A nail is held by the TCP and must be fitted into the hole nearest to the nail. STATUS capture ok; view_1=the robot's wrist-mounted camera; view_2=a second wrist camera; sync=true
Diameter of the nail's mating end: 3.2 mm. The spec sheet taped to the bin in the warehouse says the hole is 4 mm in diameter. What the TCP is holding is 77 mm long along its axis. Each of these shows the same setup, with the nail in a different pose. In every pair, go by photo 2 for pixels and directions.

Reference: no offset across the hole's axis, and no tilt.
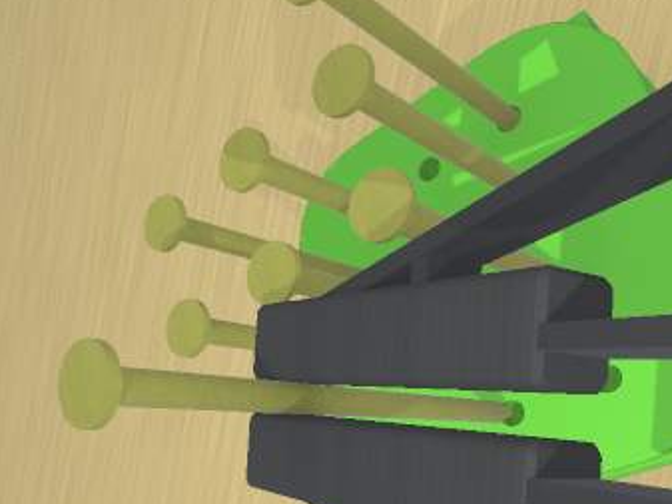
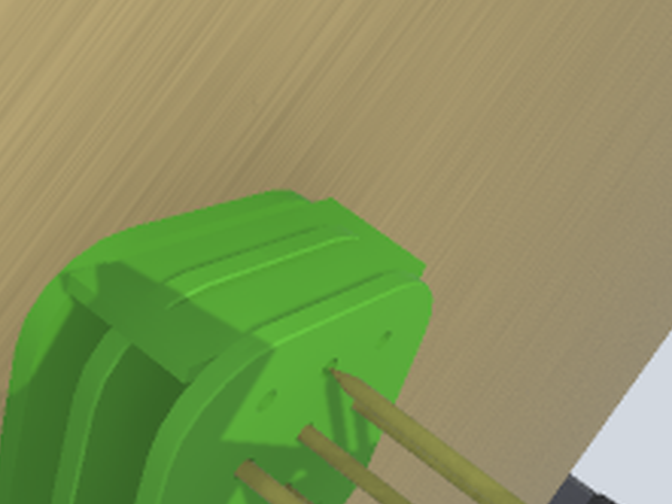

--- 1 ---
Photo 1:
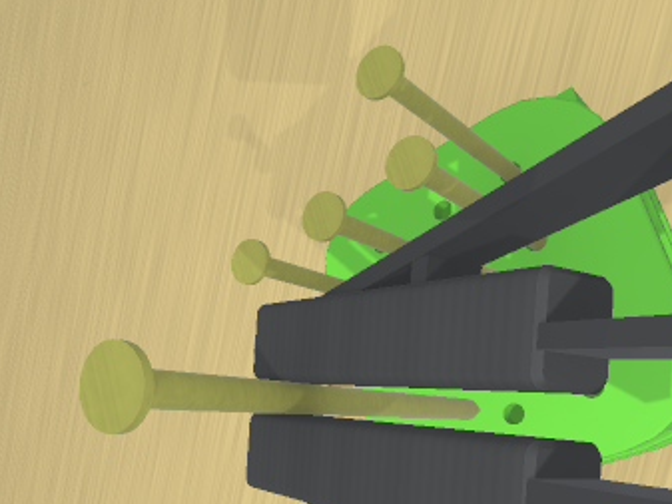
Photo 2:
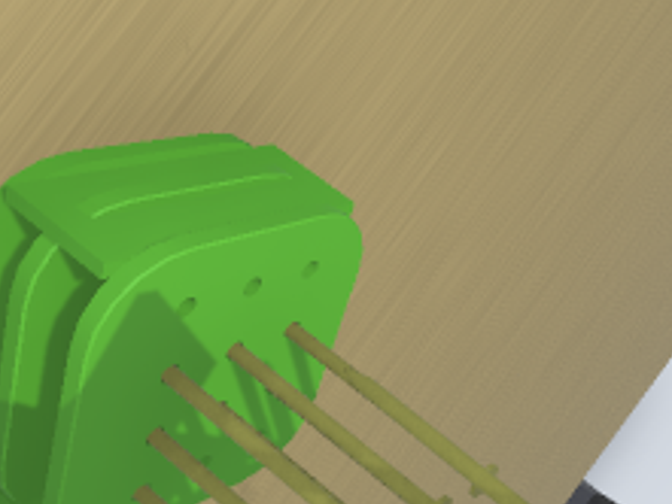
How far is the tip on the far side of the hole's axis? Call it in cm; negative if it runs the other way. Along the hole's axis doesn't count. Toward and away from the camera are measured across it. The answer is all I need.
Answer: -0.34

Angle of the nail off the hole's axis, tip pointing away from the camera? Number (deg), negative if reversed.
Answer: 2.2

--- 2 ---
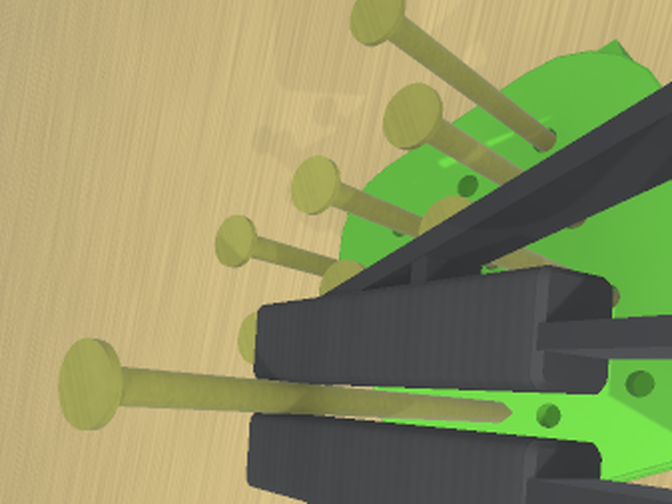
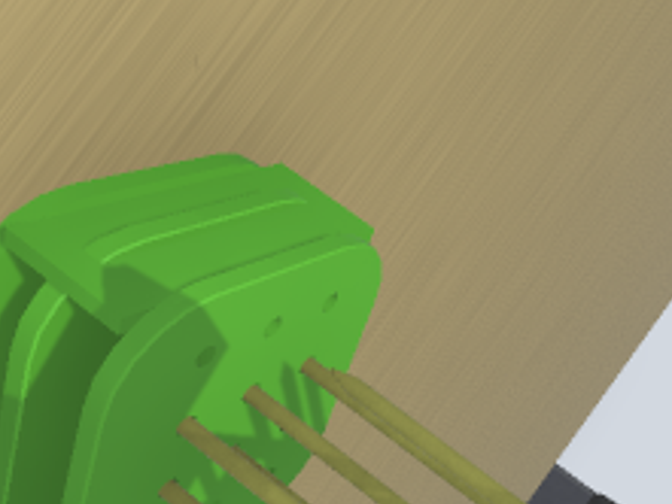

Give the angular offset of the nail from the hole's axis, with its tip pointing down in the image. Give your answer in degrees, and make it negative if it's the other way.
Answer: 0.0

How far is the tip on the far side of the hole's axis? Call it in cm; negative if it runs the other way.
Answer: 0.10

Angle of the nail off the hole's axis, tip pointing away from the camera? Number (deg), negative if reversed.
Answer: 0.0

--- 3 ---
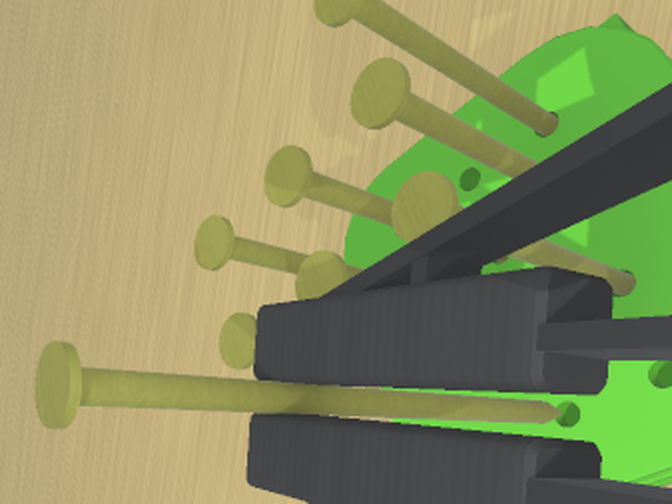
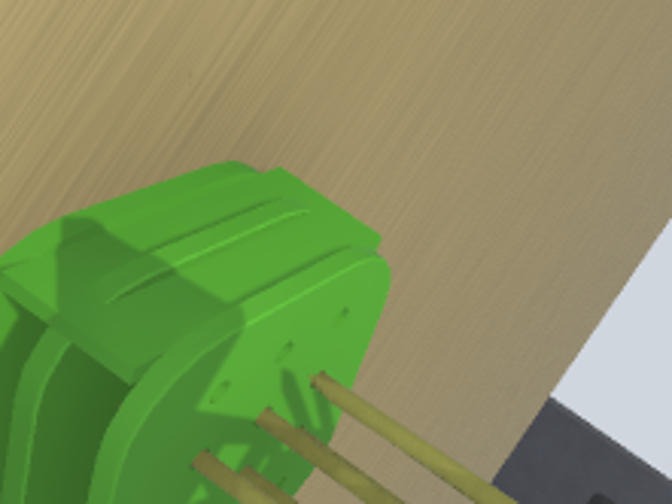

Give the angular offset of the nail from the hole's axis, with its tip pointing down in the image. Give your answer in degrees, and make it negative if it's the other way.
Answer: 1.8

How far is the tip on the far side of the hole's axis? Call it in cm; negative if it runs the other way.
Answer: -0.18

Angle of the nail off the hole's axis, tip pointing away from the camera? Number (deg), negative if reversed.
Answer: -4.8
